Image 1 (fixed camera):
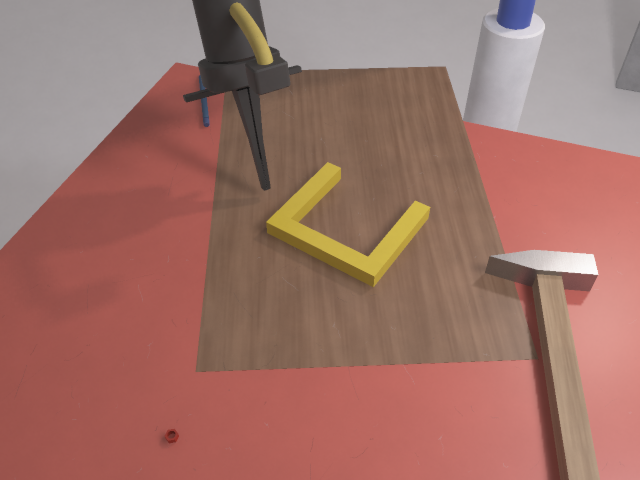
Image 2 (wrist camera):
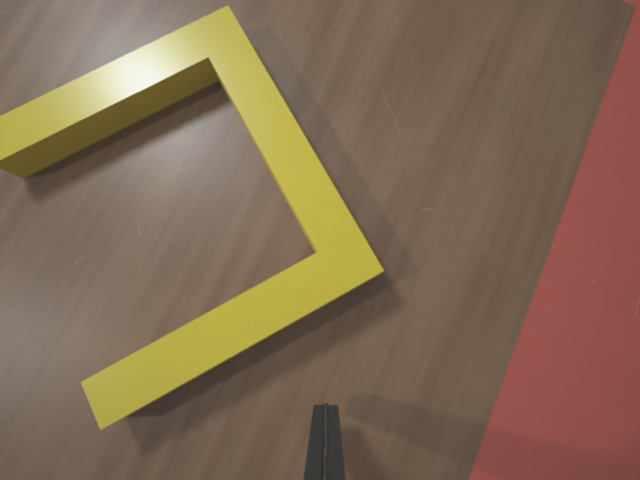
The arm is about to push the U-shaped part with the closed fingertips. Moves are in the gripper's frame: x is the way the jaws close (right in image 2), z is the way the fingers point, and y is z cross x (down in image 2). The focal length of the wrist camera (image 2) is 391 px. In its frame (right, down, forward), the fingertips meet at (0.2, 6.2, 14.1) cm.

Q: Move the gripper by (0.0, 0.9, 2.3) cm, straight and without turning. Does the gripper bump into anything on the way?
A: Yes.
